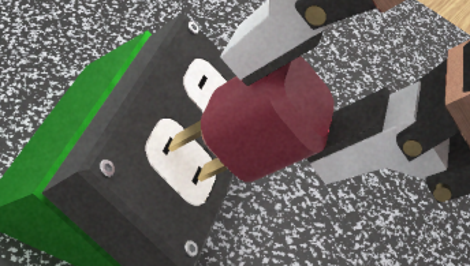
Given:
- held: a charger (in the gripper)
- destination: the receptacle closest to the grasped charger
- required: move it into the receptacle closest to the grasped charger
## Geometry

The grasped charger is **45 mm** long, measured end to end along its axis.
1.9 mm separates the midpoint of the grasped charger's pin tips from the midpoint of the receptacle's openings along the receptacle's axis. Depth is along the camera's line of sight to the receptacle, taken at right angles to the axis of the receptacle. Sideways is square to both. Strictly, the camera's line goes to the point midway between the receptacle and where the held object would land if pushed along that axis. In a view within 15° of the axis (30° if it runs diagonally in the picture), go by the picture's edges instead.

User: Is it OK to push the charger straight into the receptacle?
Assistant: Yes. It's lined up and straight, so guide it straight in.

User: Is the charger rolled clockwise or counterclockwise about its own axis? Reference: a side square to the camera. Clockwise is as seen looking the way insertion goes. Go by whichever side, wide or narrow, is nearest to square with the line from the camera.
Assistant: Counterclockwise

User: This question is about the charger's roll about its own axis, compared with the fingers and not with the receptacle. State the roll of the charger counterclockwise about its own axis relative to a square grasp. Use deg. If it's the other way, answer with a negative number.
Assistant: 2.7
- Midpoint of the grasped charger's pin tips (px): [187, 158]
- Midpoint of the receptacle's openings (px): [183, 160]
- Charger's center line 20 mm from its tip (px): [237, 133]
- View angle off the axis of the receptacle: 48.4 deg
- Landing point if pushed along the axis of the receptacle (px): [183, 160]
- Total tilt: 0.2 deg
